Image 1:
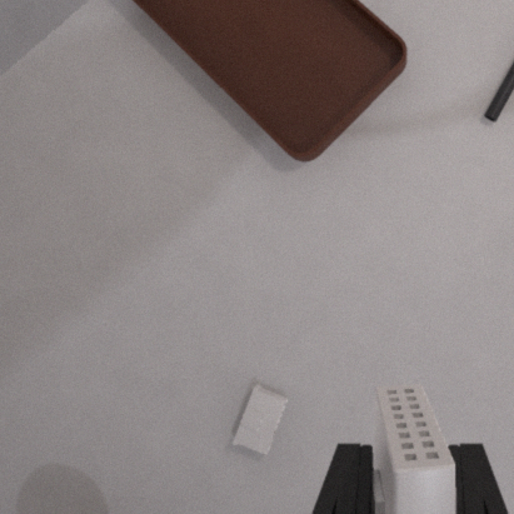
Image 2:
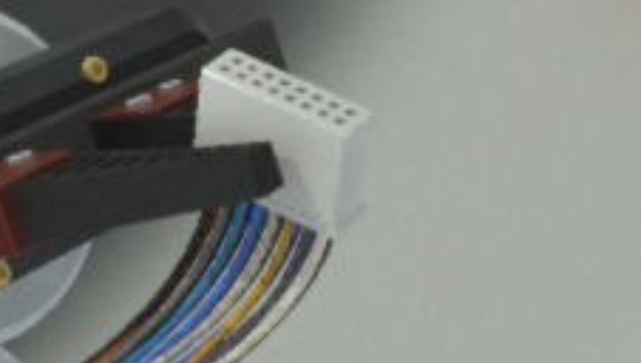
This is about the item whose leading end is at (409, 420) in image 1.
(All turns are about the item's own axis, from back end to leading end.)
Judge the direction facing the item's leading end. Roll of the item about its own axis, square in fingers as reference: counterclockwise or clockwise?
counterclockwise
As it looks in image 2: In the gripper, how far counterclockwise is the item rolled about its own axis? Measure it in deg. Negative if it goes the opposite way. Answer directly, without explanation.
9
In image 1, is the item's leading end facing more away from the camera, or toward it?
toward
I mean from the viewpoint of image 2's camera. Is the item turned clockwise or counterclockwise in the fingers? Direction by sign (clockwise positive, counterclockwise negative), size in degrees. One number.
-9
